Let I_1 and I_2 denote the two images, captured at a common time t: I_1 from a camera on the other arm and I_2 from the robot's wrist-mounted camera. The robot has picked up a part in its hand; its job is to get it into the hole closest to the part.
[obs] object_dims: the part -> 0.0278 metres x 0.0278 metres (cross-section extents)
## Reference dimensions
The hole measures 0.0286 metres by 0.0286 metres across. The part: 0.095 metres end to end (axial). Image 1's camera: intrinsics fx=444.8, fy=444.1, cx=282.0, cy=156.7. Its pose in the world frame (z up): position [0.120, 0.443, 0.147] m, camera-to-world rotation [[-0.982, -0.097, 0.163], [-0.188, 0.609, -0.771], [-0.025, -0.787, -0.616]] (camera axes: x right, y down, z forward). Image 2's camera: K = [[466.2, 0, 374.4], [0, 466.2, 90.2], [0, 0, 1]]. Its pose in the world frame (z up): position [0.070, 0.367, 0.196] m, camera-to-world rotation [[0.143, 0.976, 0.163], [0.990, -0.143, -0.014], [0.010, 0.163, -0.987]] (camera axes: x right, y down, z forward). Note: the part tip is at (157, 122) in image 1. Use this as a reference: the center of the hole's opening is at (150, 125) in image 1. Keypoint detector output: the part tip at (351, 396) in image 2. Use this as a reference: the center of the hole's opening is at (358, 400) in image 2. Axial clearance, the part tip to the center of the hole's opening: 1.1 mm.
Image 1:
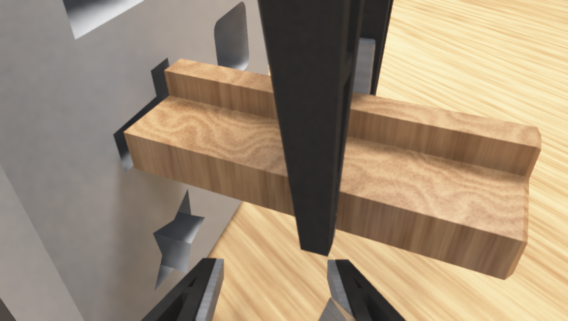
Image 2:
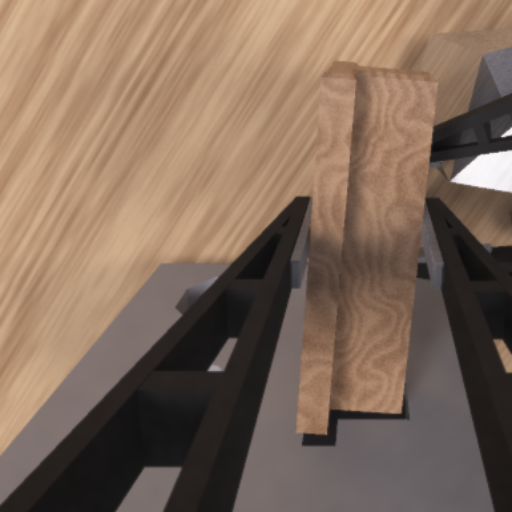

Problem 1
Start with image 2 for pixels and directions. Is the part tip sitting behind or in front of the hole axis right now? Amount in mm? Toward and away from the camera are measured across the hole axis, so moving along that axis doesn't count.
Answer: 0 mm
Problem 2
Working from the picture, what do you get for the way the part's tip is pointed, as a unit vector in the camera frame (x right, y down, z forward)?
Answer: [-0.09, 0.98, 0.16]
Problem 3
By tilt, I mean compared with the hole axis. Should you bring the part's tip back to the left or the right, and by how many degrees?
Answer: The right, 4.3°
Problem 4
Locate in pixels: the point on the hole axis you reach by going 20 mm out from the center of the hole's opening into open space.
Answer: (359, 338)
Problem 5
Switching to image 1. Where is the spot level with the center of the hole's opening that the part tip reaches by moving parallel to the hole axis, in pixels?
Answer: (154, 122)
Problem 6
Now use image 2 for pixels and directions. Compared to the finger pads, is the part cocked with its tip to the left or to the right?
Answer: left
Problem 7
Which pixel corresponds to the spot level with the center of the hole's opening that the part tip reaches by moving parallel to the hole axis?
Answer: (351, 400)
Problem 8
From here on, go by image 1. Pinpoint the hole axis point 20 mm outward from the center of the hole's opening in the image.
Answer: (213, 137)
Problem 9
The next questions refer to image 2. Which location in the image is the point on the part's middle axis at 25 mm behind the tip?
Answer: (358, 318)
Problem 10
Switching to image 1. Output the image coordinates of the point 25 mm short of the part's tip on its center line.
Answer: (234, 142)
